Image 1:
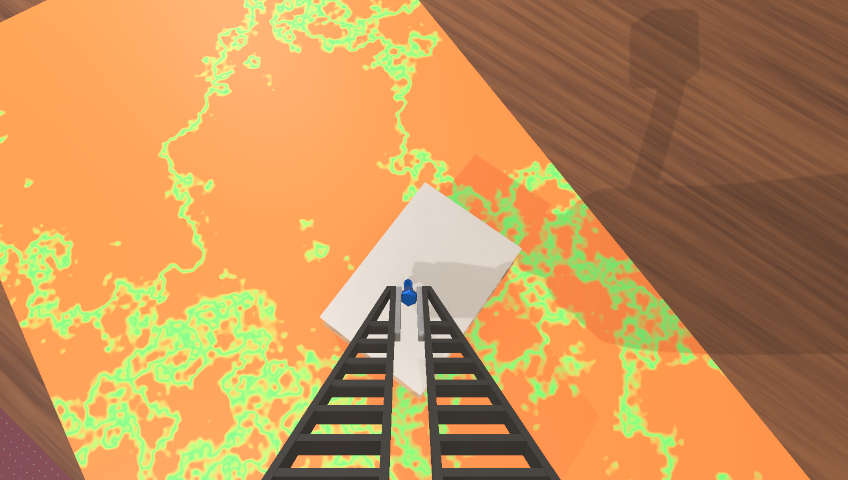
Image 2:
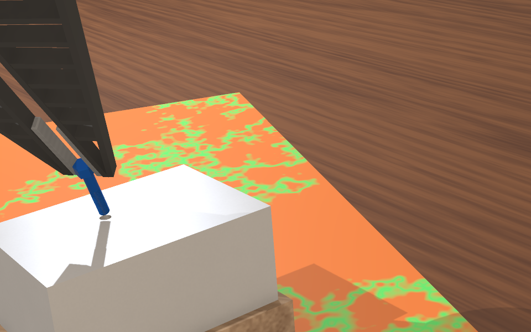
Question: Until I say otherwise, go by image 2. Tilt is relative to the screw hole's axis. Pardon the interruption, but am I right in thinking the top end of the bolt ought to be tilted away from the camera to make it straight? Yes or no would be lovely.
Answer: Yes

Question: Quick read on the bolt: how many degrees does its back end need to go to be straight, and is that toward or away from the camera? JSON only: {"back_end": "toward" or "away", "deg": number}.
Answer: {"back_end": "away", "deg": 22}

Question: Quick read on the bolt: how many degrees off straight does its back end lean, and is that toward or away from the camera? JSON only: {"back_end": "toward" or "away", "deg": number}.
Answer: {"back_end": "toward", "deg": 22}

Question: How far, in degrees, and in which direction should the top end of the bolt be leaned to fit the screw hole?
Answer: 11° to the right

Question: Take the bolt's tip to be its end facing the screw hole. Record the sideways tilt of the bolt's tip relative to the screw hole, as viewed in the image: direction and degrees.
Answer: Right, 11°
